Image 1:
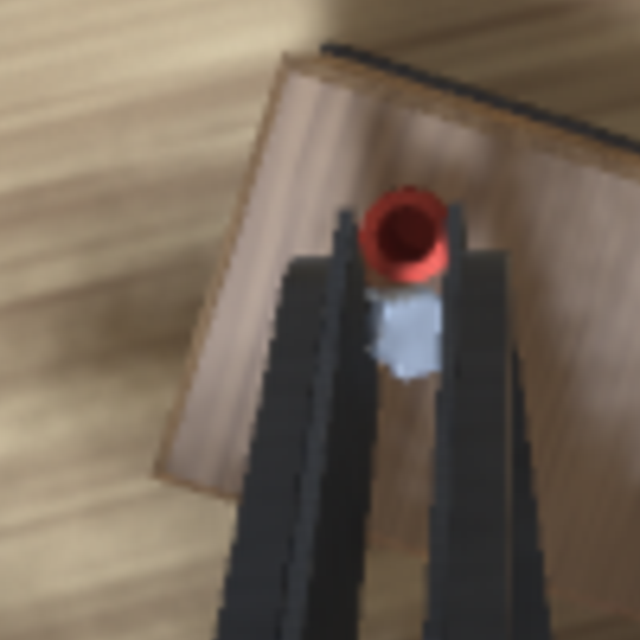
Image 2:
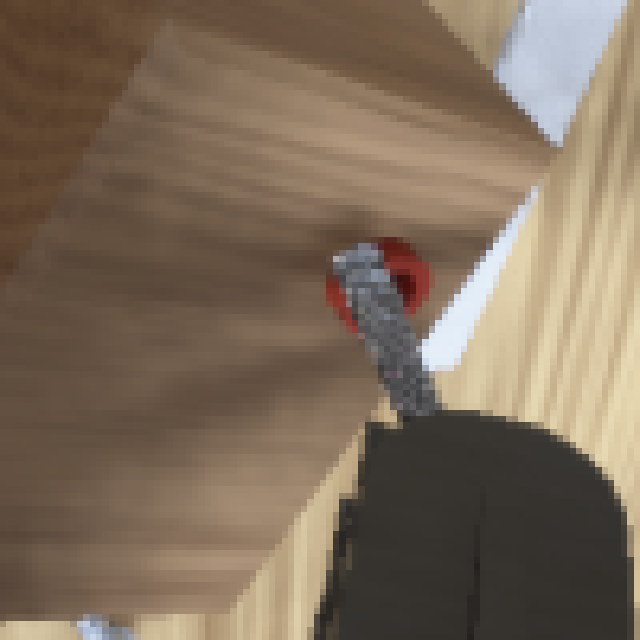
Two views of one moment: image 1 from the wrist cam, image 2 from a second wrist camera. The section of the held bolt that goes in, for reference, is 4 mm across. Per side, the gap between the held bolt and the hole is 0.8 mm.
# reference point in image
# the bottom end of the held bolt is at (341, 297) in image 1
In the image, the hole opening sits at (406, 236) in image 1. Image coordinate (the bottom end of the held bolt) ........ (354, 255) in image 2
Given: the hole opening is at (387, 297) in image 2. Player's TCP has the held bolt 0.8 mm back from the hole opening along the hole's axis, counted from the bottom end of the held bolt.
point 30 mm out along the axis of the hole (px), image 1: (365, 279)
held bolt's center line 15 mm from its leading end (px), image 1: (386, 319)
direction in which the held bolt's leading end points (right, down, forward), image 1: [-0.44, -0.06, 0.89]
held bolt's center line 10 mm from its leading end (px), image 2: (400, 366)
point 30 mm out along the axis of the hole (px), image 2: (582, 549)
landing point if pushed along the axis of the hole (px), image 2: (349, 249)
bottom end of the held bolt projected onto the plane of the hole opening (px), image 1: (343, 296)

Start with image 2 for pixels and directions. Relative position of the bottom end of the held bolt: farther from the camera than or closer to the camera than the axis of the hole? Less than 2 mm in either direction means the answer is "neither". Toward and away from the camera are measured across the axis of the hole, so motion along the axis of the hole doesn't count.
closer

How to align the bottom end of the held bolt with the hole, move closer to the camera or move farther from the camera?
farther

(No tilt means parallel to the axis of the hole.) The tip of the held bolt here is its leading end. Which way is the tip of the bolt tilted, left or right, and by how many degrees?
Right, 14.0 degrees

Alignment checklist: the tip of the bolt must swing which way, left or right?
left

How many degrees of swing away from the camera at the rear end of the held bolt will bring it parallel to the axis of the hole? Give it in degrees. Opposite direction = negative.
-16.5

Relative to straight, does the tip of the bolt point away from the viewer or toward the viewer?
toward
